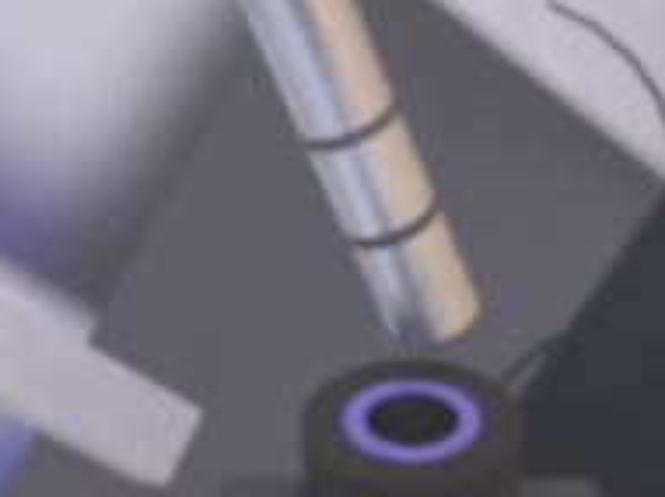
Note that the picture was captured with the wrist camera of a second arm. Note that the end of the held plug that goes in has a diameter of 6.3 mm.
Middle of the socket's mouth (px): (412, 419)
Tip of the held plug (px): (439, 329)
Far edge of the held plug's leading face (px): (439, 313)
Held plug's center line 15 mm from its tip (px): (360, 146)
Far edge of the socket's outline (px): (413, 392)
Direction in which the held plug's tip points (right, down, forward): [0.33, 0.80, 0.50]
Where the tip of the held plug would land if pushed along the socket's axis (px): (438, 378)
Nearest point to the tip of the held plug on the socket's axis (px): (412, 369)
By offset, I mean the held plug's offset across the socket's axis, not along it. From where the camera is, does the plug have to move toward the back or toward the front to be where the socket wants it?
front
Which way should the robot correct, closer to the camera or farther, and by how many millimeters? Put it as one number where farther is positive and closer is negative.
-5.1 mm
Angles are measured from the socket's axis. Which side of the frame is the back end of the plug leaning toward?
Left
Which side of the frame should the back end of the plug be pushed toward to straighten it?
Right
